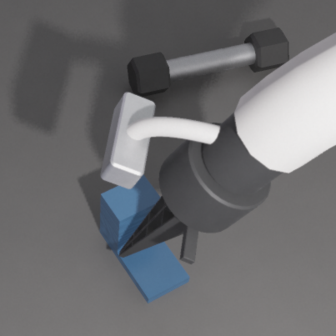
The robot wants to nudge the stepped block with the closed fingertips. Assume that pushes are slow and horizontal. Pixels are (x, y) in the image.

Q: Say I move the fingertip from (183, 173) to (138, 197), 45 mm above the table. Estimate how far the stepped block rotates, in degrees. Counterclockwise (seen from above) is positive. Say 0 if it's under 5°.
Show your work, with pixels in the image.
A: In the image, it goes mostly left.
The center of mass is at (134, 226). Projected to the push's height, it's at (135, 216).
The push's line passes above the center of mass.
Pushing left, above the center of mass, turns it counterclockwise.
Answer: 10
